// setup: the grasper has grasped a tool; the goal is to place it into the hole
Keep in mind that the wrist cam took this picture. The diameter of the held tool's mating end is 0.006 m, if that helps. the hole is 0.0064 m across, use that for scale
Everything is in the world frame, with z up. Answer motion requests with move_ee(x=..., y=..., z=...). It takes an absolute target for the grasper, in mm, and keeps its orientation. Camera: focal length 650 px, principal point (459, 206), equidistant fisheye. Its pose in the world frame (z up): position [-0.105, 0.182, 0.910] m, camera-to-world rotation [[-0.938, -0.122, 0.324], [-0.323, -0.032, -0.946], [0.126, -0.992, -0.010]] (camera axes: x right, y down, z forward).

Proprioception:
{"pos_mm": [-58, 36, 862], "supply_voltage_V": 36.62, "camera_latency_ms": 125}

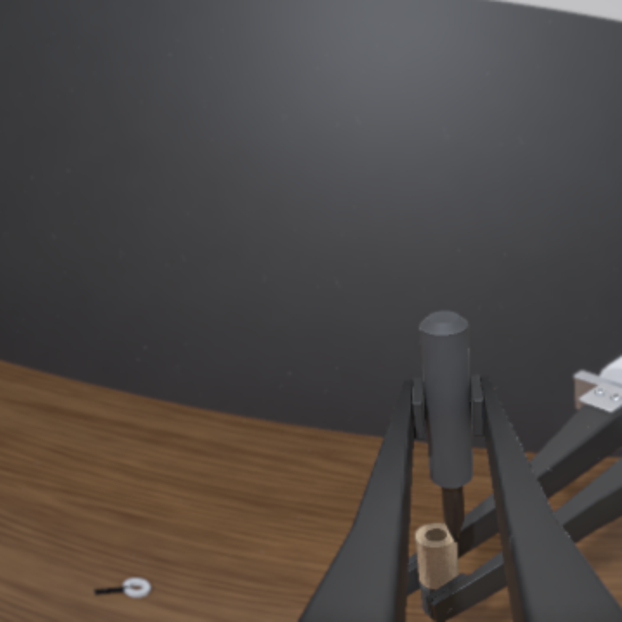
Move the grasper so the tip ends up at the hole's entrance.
move_ee(x=-52, y=34, z=861)
